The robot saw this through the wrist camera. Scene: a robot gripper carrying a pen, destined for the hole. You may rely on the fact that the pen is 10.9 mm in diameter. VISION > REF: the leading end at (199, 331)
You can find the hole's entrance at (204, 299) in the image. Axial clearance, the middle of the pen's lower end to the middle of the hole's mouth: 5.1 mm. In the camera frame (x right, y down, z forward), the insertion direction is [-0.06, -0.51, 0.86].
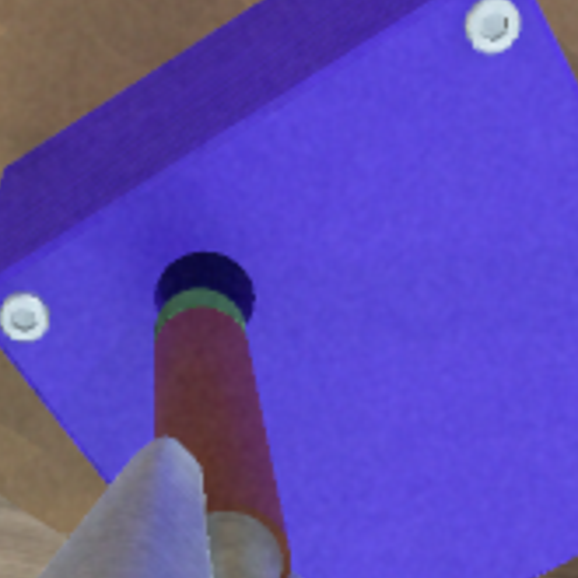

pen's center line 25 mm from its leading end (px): (206, 399)
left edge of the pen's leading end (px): (162, 332)
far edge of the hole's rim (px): (206, 345)
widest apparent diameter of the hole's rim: 101 px
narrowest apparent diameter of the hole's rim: 94 px
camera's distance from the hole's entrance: 18.7 cm
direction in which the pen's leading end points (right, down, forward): [-0.09, -0.41, 0.91]
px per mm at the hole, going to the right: 8.3
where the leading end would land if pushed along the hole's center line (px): (199, 315)
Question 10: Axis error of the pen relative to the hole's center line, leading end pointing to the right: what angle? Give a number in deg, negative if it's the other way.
-1
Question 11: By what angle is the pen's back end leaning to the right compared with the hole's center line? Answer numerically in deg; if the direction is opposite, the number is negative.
1
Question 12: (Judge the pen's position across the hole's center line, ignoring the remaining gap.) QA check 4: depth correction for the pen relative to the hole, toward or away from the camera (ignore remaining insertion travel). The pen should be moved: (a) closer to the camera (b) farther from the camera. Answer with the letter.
a
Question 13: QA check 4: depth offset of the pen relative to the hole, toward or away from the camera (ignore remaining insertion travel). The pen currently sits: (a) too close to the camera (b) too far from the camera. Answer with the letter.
b
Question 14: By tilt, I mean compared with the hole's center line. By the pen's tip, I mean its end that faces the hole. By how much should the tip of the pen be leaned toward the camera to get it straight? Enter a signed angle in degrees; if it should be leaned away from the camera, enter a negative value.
6°
